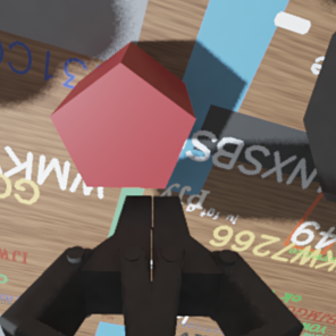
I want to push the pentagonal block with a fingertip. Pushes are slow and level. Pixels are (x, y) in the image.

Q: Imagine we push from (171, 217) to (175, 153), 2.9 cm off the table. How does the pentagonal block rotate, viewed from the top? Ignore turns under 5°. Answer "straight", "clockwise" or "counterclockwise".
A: counterclockwise
